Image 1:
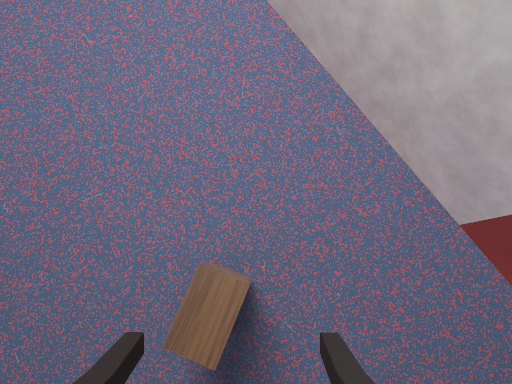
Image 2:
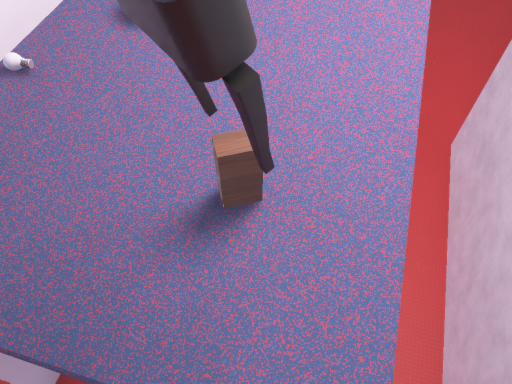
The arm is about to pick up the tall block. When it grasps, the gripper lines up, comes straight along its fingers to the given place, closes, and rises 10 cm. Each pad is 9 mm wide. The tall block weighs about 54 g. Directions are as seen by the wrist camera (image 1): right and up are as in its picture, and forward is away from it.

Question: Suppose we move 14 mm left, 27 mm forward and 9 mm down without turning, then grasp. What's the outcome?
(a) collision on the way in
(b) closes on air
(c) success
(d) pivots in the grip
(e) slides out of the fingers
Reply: c

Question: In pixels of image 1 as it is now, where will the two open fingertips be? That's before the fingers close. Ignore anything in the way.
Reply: (132, 337) and (279, 337)

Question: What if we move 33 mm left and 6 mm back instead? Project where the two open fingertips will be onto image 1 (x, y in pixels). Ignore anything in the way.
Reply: (53, 350) and (237, 350)

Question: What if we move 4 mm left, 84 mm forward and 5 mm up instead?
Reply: (181, 277) and (290, 277)

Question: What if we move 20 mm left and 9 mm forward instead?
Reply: (104, 333) and (268, 333)

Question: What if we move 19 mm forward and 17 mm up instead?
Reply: (157, 288) and (312, 288)
